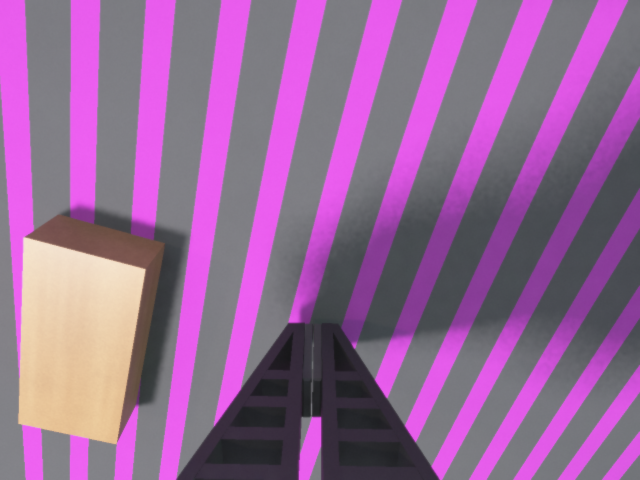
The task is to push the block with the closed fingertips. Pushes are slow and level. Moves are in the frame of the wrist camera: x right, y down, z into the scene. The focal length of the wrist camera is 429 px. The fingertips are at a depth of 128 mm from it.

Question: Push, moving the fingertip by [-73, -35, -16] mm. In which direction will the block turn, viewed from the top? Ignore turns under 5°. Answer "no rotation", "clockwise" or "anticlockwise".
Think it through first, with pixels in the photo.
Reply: The push goes from [313, 340] to [33, 222].
In the photo, it goes mostly left.
The center of mass is at [89, 336]. Projected to the push's height, it's at [92, 332].
The push's line passes above the center of mass.
Pushing left, above the center of mass, turns it counterclockwise.
Answer: anticlockwise

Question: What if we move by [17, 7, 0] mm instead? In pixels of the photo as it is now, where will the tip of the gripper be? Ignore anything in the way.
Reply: [370, 363]

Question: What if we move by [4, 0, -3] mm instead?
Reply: [325, 342]
